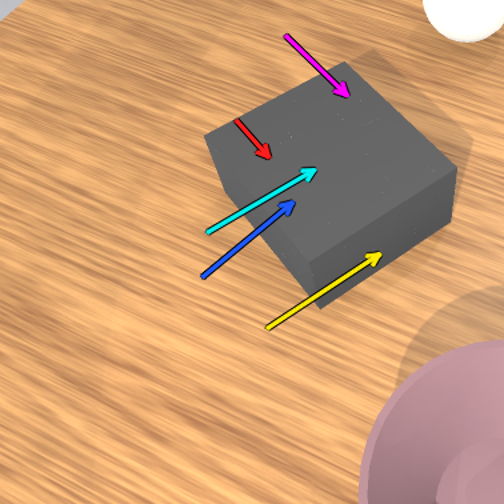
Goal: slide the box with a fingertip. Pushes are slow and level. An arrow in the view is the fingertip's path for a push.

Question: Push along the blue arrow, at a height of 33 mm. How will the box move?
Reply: It slides along with almost no turn.
